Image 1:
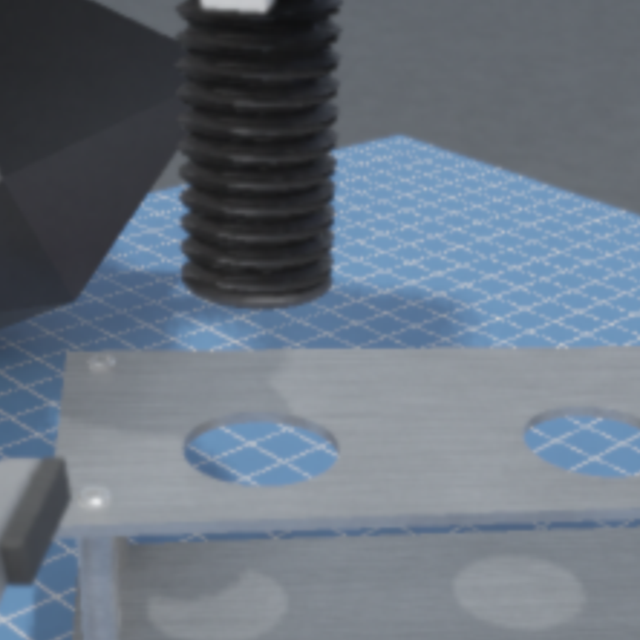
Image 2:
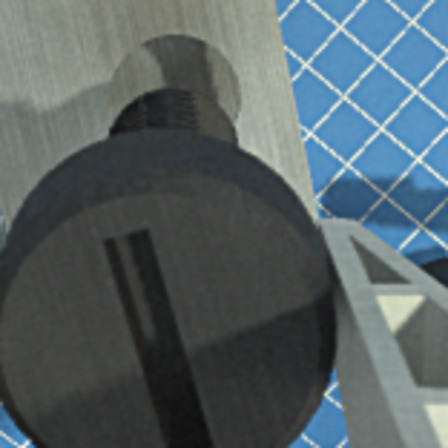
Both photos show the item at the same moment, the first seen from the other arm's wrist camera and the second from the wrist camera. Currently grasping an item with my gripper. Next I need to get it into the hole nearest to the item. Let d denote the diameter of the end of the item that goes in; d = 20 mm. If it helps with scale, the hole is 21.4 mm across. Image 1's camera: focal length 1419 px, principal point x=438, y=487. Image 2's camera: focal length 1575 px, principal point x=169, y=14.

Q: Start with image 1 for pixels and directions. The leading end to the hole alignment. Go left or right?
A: Right
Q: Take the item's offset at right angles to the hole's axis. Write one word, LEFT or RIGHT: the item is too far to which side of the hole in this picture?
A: LEFT
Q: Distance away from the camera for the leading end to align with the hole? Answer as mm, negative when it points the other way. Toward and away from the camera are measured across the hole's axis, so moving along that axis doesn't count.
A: -0.6
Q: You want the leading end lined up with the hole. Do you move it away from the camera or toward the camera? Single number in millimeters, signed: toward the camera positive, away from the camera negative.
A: 0.6
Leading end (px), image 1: x=257, y=284
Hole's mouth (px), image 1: x=261, y=447
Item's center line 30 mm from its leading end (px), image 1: x=259, y=44
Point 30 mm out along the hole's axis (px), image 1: x=263, y=238
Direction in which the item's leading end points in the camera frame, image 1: [-0.07, 0.88, 0.47]
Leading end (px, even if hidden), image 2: x=173, y=148
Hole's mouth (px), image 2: x=174, y=98
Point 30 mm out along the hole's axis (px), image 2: x=177, y=157
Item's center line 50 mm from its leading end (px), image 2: x=163, y=285
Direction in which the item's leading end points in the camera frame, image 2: [0.02, -0.23, 0.97]
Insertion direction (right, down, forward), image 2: [-0.01, -0.23, 0.97]
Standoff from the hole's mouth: 23.6 mm
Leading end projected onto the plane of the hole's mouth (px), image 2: x=171, y=103
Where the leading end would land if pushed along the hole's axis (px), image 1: x=256, y=444
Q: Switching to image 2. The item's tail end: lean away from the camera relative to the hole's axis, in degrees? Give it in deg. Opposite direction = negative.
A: 0.2
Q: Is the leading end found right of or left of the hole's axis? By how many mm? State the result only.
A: Left, 0.6 mm
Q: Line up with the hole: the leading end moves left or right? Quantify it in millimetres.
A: Right, 0.6 mm
